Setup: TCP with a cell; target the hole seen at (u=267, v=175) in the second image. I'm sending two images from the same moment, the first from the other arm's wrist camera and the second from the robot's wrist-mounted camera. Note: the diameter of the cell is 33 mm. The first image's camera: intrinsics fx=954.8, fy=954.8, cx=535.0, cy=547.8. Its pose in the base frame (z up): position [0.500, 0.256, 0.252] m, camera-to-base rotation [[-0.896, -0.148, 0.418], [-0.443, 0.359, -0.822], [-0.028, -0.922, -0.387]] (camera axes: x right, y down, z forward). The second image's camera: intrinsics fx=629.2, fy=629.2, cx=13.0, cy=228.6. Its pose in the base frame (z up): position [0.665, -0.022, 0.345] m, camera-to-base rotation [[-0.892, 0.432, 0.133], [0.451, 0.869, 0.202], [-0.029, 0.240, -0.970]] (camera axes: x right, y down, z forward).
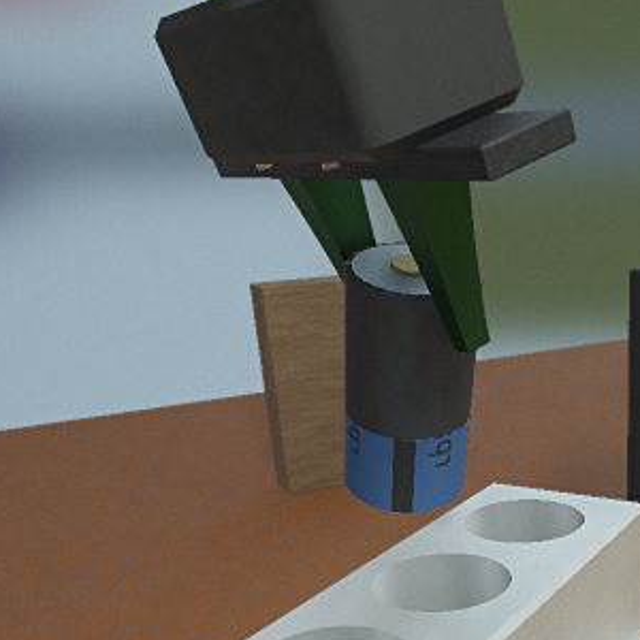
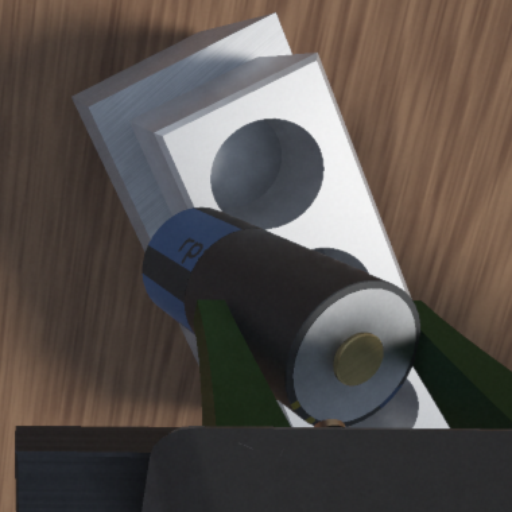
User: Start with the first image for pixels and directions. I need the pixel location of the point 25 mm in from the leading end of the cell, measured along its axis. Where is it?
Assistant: (408, 400)
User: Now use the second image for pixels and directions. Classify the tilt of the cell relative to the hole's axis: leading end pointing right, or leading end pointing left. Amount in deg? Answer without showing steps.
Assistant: 18° left
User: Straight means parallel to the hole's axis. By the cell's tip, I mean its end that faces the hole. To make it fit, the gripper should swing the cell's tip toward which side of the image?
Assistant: Right
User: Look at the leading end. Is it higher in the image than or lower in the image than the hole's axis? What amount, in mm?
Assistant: 24 mm lower
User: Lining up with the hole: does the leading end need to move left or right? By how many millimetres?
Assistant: 23 mm right
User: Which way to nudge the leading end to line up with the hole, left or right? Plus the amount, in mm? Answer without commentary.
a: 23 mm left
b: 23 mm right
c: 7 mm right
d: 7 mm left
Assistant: b
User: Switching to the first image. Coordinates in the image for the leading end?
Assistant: (404, 478)
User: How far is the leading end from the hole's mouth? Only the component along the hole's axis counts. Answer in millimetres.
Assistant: 12 mm
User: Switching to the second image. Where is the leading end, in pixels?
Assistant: (193, 261)
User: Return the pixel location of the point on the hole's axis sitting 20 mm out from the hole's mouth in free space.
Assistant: (294, 186)
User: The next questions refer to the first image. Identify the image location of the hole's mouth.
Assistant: (524, 519)
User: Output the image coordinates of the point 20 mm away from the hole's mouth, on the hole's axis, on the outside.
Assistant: (521, 450)
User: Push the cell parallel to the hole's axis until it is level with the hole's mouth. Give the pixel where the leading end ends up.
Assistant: (408, 517)
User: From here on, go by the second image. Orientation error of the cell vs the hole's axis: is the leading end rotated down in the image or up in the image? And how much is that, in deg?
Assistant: 2° up
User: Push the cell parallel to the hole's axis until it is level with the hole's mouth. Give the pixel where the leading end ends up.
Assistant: (183, 250)
